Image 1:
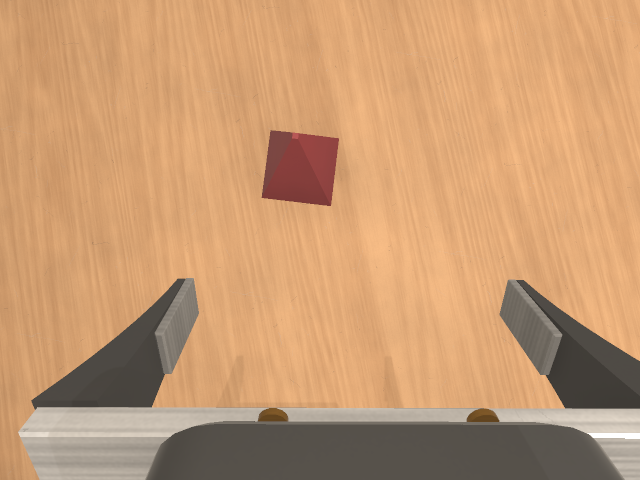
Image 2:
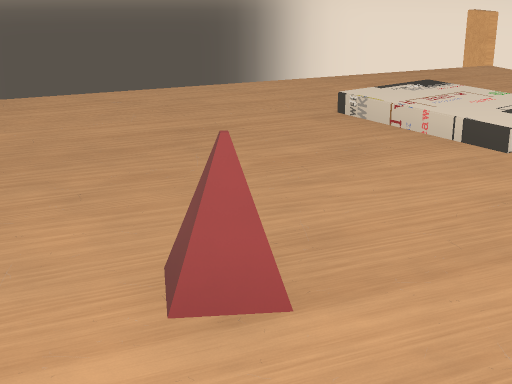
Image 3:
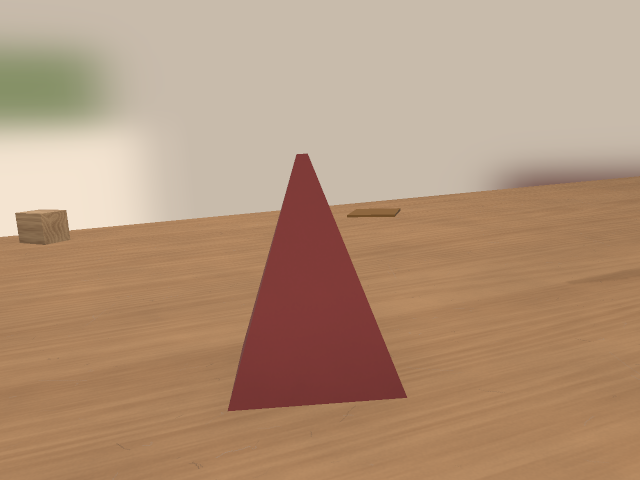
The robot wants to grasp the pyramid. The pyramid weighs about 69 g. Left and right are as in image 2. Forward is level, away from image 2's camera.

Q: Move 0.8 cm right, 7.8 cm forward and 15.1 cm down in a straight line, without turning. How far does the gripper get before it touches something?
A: All the way
